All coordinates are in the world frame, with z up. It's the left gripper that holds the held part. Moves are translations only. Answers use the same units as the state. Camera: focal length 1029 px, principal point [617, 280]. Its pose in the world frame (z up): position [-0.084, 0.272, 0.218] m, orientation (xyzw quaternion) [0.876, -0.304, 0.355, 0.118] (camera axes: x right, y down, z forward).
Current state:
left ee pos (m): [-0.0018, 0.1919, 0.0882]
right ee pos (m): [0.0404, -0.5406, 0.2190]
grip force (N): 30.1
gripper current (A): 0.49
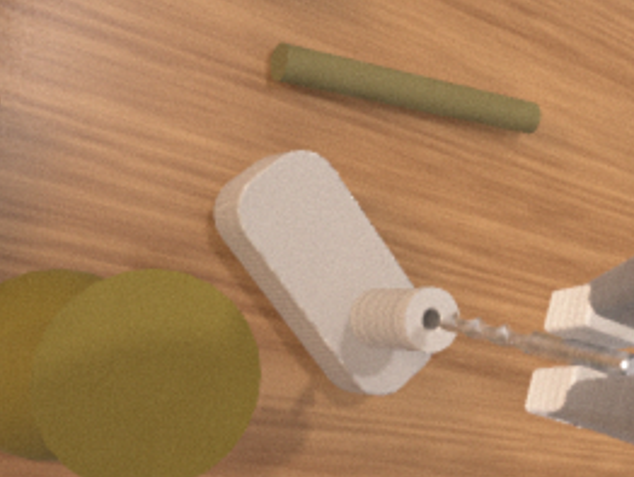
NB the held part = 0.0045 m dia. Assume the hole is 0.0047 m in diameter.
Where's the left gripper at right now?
[-0.0018, 0.1919, 0.0882]
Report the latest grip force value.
30.1 N
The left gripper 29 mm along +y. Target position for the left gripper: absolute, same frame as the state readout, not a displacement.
[-0.0018, 0.2209, 0.0882]
